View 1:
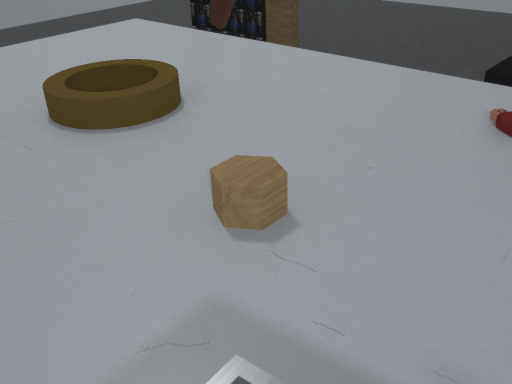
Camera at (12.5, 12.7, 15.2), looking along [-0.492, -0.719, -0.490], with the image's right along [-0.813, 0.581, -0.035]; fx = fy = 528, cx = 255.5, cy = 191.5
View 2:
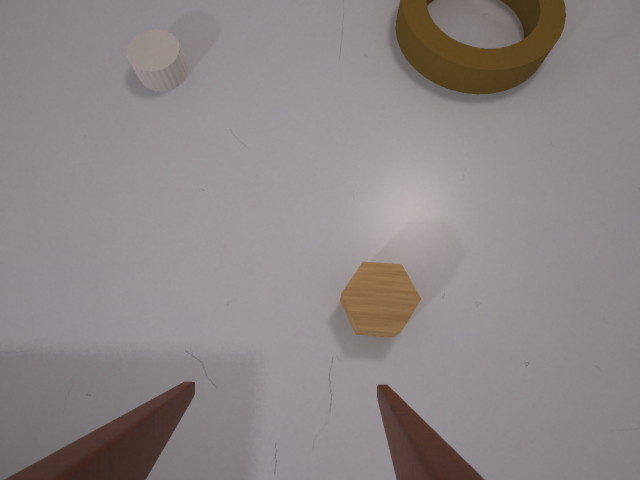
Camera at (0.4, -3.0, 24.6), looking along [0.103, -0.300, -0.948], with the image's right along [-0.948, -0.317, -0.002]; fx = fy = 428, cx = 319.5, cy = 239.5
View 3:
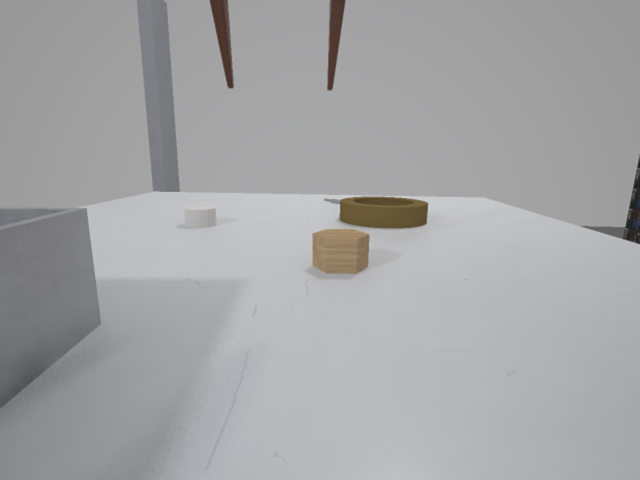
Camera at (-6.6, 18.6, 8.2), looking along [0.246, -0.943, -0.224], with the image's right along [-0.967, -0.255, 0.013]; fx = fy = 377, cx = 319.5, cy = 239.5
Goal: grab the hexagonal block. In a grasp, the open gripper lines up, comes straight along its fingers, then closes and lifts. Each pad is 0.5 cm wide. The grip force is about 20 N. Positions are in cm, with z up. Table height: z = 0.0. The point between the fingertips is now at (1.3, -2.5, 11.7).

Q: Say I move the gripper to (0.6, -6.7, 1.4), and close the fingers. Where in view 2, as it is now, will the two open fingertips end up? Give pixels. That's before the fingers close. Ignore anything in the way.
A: (291, 311) and (387, 313)

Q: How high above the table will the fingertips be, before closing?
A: 1.4 cm

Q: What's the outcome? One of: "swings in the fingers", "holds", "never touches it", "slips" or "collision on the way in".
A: collision on the way in

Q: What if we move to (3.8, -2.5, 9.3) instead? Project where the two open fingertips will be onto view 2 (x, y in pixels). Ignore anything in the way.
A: (147, 363) and (298, 365)

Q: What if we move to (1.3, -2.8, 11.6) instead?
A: (198, 377) and (378, 379)

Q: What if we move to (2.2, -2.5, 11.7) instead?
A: (166, 377) and (346, 380)

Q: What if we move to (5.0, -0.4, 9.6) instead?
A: (83, 412) and (242, 415)

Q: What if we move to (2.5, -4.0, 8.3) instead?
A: (207, 336) and (346, 338)

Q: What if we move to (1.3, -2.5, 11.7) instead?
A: (194, 388) and (376, 391)
